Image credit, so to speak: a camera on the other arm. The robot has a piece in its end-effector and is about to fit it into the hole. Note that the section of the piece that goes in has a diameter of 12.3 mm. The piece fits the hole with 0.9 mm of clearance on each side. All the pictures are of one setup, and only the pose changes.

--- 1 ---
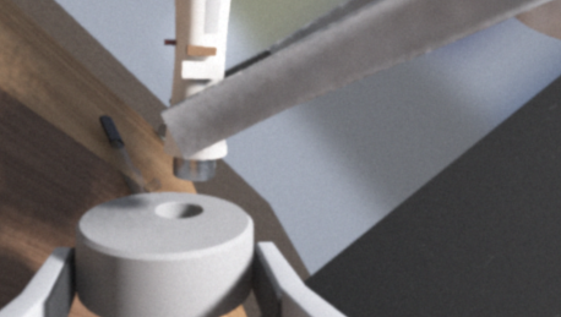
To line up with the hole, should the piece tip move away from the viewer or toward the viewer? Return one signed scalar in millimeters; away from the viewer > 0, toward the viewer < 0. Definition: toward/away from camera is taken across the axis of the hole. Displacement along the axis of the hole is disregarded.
+5
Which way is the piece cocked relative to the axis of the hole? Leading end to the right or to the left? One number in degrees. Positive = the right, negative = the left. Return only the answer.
-2
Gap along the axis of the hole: 12 mm

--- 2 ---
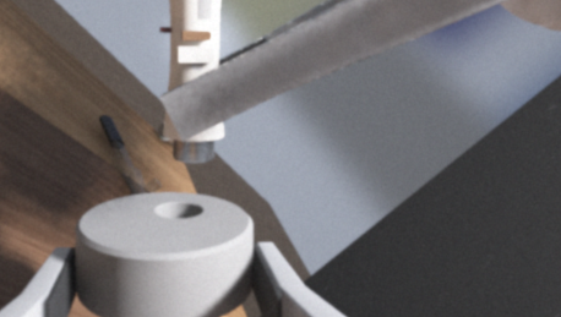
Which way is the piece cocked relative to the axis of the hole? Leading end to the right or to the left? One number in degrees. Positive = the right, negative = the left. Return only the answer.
0
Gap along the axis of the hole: 16 mm

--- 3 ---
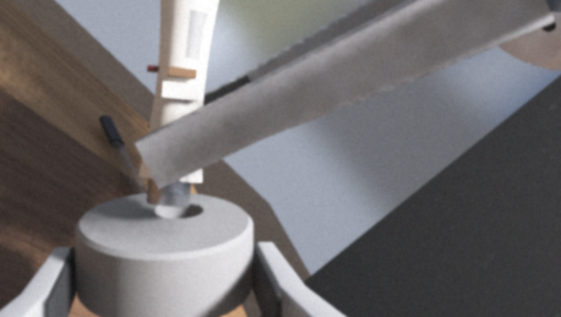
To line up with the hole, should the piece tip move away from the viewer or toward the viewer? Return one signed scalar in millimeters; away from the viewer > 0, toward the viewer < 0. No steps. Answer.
+9
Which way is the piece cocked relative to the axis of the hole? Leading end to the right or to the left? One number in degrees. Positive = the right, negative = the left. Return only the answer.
-6
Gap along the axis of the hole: 5 mm

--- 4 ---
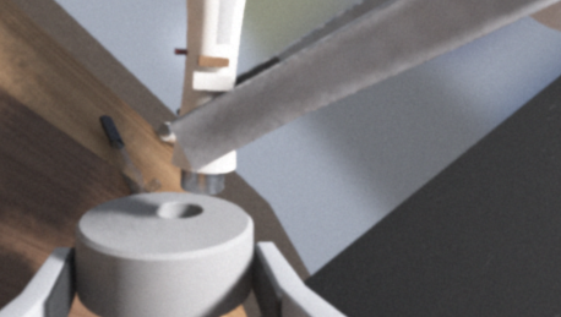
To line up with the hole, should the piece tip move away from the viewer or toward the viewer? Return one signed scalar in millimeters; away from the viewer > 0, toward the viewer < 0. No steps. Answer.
+9
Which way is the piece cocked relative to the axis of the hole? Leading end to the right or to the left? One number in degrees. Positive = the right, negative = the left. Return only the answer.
-4
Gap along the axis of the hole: 9 mm

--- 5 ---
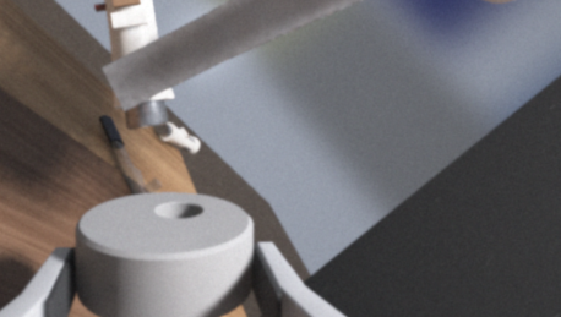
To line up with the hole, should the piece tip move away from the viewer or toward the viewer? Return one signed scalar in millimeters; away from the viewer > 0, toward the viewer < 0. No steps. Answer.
-2
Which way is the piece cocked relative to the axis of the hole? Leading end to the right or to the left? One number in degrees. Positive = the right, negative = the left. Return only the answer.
+9
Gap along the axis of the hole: 25 mm

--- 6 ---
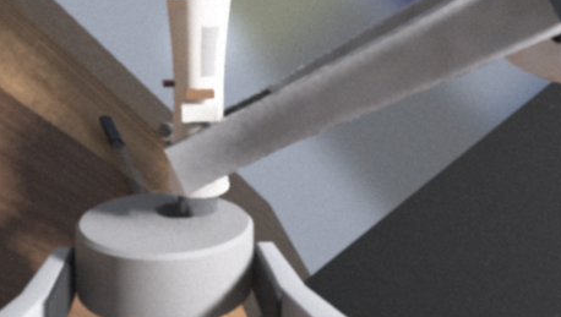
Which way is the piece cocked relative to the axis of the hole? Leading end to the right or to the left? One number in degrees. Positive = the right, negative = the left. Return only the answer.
0
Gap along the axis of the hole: 1 mm

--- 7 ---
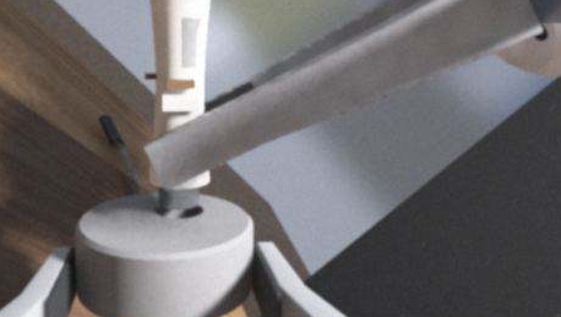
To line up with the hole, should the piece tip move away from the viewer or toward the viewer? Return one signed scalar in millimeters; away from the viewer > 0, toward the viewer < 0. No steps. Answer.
0
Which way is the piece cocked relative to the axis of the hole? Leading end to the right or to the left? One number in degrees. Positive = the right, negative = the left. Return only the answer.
0
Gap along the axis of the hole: 2 mm

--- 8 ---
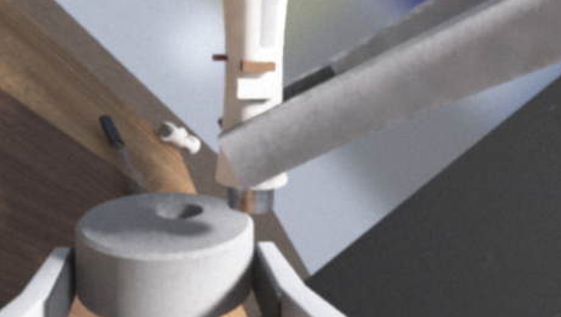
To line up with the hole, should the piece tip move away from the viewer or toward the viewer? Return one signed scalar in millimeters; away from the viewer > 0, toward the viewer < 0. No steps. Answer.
+22
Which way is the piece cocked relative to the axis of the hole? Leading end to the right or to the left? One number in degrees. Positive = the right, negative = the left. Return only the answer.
0
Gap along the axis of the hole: 9 mm
